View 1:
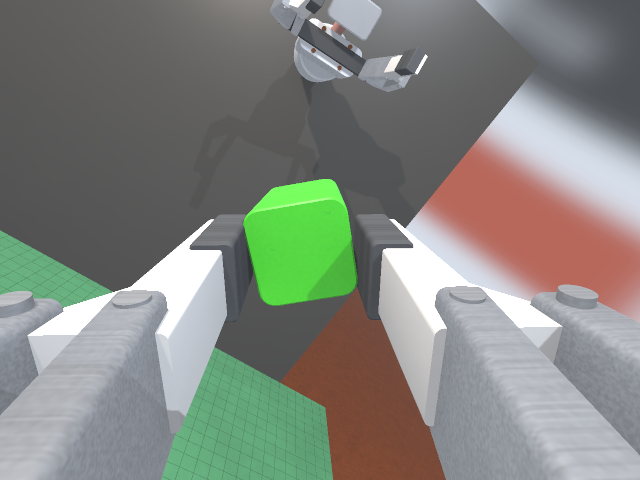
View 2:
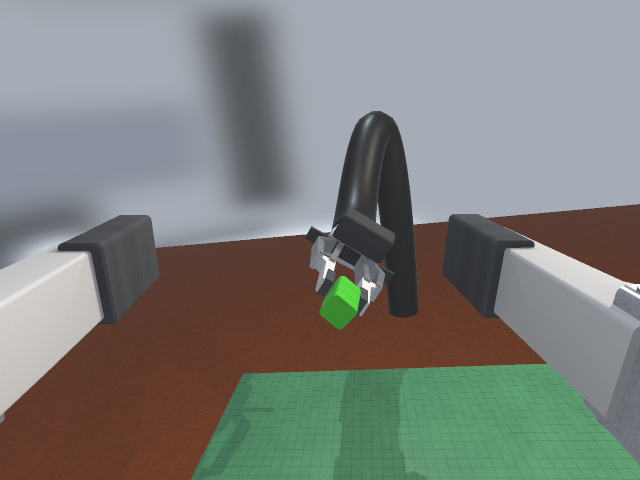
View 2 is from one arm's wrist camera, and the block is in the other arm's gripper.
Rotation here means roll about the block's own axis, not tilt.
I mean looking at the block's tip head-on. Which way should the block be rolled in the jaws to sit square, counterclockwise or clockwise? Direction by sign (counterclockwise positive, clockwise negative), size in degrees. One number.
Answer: 10.1
